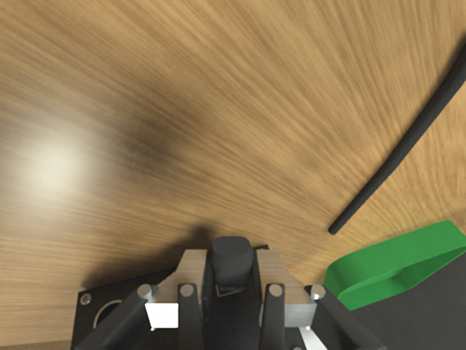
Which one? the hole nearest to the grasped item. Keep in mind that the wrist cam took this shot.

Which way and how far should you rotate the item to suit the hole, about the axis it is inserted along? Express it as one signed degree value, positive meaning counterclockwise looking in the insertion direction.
+15°

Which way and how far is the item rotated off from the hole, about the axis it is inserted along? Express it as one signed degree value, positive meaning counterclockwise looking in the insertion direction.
-15°

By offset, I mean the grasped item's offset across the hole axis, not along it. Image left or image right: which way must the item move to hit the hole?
Image left

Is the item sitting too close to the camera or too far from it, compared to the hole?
Too close
